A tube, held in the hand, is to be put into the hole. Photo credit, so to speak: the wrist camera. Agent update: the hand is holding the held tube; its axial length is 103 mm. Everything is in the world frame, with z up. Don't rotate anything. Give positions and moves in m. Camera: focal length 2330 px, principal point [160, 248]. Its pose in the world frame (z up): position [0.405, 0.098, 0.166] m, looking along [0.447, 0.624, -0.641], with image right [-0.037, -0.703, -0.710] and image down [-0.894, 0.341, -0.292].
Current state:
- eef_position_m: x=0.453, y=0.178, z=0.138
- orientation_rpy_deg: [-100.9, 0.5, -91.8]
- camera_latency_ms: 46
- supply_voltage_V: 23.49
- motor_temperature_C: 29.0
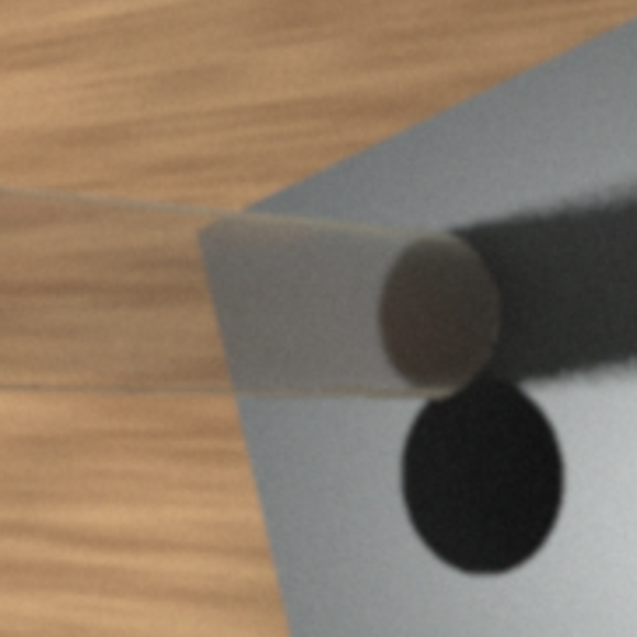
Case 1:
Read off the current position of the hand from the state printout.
x=0.453, y=0.178, z=0.138
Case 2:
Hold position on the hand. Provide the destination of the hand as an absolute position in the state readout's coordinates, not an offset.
x=0.453, y=0.178, z=0.138
